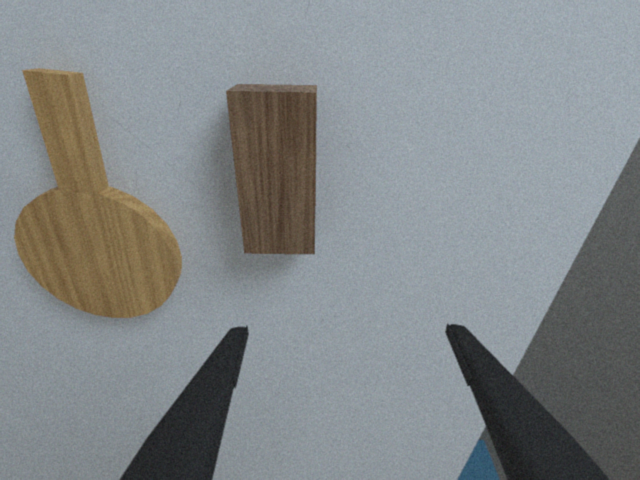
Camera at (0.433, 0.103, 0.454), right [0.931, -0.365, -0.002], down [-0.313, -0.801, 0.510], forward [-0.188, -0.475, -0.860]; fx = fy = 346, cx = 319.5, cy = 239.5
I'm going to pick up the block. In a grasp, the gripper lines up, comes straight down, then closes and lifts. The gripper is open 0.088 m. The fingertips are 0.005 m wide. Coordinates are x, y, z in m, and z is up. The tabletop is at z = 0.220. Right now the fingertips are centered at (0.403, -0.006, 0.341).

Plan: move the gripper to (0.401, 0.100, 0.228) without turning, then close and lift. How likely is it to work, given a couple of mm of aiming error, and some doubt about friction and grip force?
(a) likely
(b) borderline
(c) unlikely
c

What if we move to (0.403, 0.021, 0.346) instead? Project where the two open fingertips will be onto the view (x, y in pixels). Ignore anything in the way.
(214, 292) and (436, 290)

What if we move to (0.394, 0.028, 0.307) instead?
(212, 236) and (392, 234)

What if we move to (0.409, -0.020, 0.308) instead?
(281, 299) and (444, 298)

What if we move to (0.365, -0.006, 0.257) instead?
(220, 253) and (351, 252)

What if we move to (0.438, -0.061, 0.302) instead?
(355, 329) and (502, 327)

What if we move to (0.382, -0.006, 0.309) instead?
(223, 296) and (387, 294)

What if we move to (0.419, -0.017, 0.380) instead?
(282, 417) and (529, 415)

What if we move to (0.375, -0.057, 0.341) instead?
(244, 408) and (410, 407)
